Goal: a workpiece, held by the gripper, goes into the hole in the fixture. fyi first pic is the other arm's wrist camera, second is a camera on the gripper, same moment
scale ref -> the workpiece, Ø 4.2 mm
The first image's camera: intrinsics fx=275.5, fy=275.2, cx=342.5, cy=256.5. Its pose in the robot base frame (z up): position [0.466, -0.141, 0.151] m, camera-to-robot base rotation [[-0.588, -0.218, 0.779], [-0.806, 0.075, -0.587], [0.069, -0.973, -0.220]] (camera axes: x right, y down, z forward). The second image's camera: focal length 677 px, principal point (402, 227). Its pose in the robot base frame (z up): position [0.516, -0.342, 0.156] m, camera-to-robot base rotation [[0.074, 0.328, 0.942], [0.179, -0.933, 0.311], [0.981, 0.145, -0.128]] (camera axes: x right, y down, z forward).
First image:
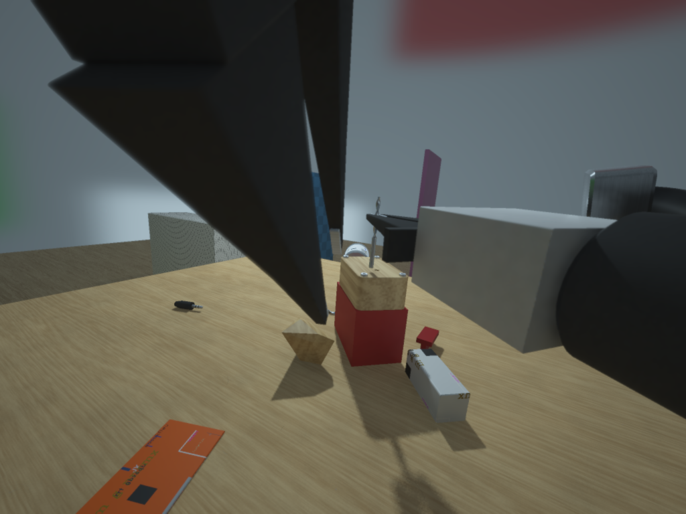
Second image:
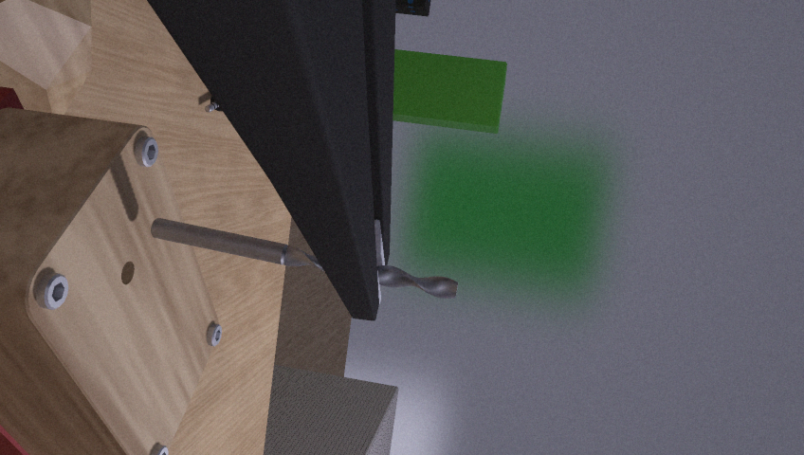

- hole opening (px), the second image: (127, 272)
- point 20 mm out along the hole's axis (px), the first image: (378, 249)
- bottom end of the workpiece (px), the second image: (154, 227)
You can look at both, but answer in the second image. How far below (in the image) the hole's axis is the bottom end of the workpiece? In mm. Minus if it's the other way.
-10.1
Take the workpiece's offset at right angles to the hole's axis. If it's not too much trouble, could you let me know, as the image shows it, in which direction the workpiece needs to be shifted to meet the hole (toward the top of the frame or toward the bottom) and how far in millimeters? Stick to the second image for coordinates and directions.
Toward the bottom of the frame, 10.1 mm
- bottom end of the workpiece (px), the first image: (370, 267)
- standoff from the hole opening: 3.8 mm
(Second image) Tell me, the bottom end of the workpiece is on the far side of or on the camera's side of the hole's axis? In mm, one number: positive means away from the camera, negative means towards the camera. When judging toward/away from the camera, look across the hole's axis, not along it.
0.1
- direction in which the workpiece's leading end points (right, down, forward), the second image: [-0.97, -0.19, 0.12]
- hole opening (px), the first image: (376, 270)
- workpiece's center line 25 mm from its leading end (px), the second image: (270, 251)
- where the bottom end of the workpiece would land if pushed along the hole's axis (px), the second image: (137, 224)
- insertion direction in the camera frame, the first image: [-0.07, 0.97, 0.22]
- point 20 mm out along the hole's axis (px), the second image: (220, 288)
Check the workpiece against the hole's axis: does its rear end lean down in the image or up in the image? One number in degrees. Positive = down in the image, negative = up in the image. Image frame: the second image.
3
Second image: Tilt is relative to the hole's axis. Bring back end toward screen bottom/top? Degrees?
Toward screen top, 3°
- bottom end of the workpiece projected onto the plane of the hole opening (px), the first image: (370, 271)
